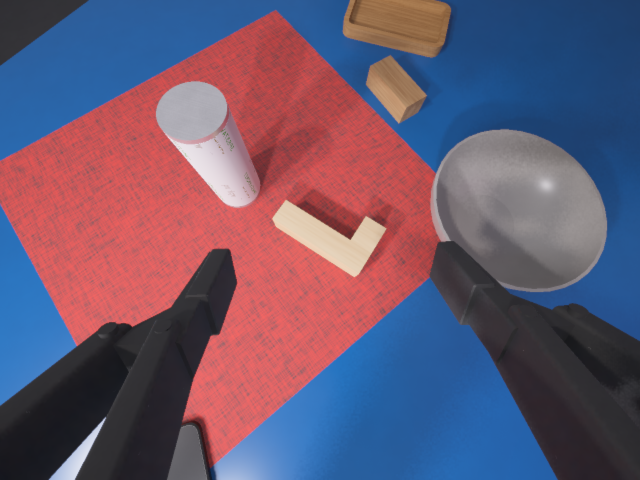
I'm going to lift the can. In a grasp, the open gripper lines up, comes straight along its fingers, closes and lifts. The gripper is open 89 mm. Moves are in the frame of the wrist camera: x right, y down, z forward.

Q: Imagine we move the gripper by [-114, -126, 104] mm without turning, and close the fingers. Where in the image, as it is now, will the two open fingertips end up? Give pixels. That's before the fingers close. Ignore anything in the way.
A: [137, 102] and [245, 101]

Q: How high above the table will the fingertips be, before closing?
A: 117 mm

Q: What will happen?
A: It's held firmly, and lifts cleanly.

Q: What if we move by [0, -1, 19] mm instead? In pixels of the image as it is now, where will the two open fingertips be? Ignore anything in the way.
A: [246, 261] and [417, 255]

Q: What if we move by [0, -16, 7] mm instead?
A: [239, 231] and [426, 226]

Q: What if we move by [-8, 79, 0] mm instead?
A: [216, 444] and [415, 433]

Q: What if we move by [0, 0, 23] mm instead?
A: [248, 262] and [414, 256]
